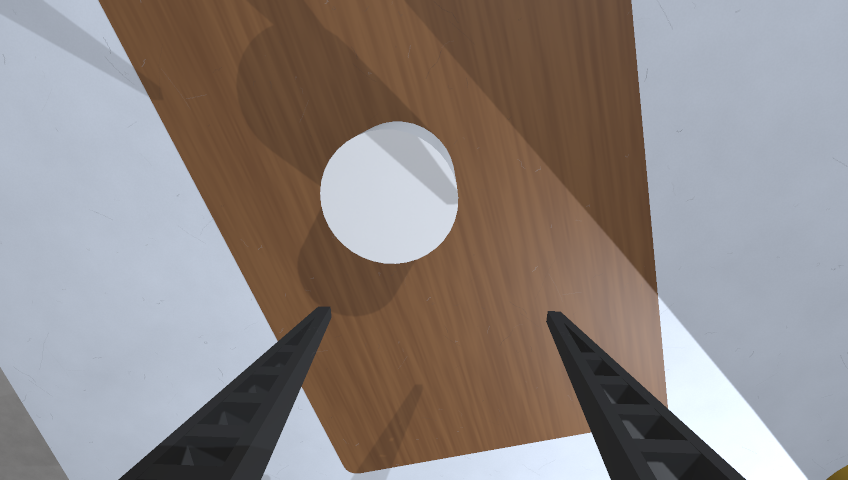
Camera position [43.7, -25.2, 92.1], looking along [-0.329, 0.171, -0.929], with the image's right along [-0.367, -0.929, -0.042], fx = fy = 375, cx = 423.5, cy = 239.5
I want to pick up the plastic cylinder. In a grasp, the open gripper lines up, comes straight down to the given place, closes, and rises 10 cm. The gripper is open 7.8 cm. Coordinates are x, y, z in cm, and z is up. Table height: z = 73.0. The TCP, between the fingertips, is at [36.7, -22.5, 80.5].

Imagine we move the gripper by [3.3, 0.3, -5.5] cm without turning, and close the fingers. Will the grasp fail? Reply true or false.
false

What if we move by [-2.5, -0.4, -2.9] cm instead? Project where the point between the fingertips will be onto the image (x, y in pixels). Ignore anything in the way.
[465, 321]

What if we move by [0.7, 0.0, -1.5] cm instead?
[431, 277]

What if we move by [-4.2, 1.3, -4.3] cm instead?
[444, 341]

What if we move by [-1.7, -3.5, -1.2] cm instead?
[537, 306]
